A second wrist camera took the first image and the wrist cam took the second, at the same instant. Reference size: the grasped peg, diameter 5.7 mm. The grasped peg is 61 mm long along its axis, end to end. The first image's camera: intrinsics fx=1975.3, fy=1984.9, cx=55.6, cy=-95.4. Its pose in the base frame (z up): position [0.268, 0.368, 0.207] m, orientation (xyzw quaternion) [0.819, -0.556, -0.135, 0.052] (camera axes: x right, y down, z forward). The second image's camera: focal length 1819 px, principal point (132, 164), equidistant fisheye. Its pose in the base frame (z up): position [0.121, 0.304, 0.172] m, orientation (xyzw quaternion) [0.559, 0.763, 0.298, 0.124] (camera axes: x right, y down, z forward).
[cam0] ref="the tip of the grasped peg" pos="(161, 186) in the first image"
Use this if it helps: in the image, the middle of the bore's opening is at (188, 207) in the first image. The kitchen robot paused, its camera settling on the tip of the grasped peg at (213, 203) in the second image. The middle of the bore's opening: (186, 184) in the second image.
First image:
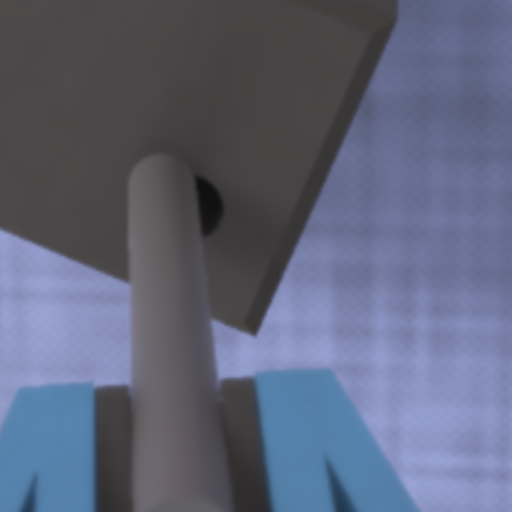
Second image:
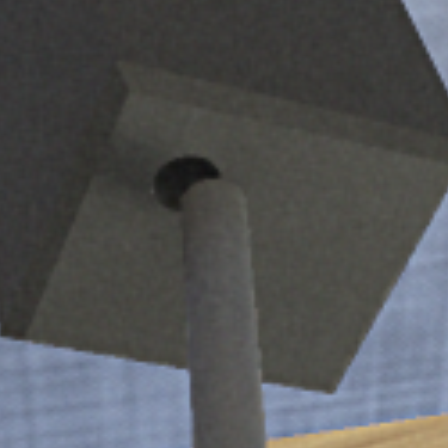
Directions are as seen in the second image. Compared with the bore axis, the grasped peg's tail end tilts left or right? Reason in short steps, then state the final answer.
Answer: Tip at (213, 203)
20 mm back along its center line: (224, 371)
If it were straight, that would be at (258, 359)
The difference has a component of 36.0 px left
At about 12.73 px/mm, that's 36.0 / 12.73 = 2.8 mm
Its tail end leans asin(2.8 / 20) = 8° that way, so its tip points right
Answer: left
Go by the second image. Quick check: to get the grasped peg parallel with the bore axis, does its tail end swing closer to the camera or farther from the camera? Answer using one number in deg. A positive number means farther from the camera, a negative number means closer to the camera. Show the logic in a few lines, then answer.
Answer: Tip at (213, 203)
20 mm back along its center line: (224, 371)
If it were straight, that would be at (258, 359)
The difference has a component of 4.6 px farther from the camera
At about 9.03 px/mm, that's 4.6 / 9.03 = 0.5 mm
Its tail end leans asin(0.5 / 20) = 1° that way, so its tip points closer to the camera
Answer: -1
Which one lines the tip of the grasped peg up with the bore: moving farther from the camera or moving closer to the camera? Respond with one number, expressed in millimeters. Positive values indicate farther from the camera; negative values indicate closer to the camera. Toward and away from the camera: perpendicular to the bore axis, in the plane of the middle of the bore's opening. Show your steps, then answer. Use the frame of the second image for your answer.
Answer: The second image: tip at (213, 203), bore at (186, 184)
The first image: tip at (161, 186), bore at (188, 207)
Let g be the gap along the axis, d the offset away from the second image's camera, and s the offset to the right in the second image
s ≈ 1.7 mm
In the second image it looks 2.3 mm out along the axis: 0.63 g + 0.78 d - 0.01 s = 2.3
In the first image it looks -1.1 mm out along the axis: 0.39 g - 0.83 d + 0.41 s = -1.1
Solving: g = 0.6 mm, d = 2.5 mm
Answer: -2.5
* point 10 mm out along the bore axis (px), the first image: (176, 255)
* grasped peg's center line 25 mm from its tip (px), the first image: (169, 297)
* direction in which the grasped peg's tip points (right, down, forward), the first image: [0.03, -0.18, 0.98]
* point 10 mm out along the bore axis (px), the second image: (207, 257)
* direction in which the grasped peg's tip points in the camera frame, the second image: [-0.01, -0.65, 0.76]
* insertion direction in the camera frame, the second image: [-0.14, -0.59, 0.79]
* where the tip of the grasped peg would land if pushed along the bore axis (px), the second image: (212, 199)
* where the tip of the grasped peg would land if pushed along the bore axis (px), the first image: (162, 183)
